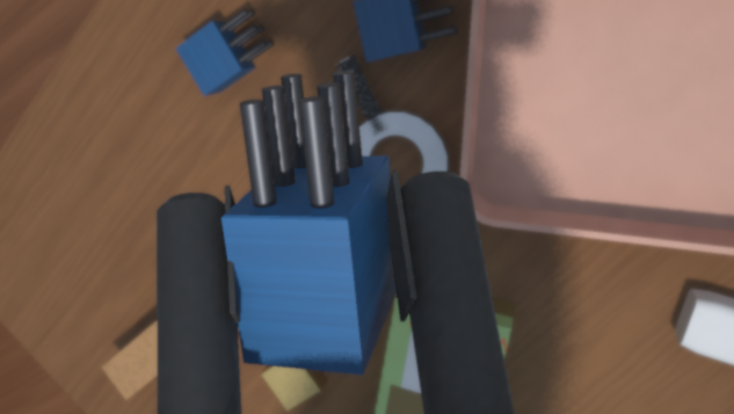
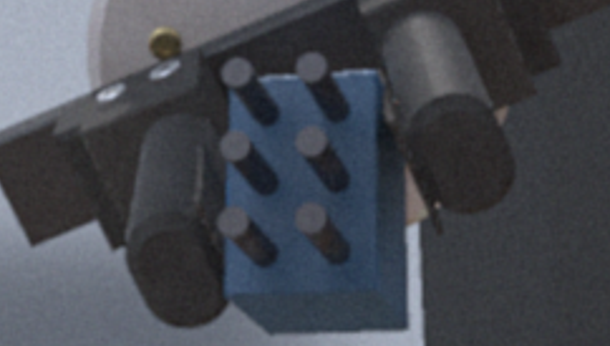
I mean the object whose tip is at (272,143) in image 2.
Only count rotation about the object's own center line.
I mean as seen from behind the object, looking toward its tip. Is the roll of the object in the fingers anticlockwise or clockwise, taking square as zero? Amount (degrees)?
20 deg anticlockwise
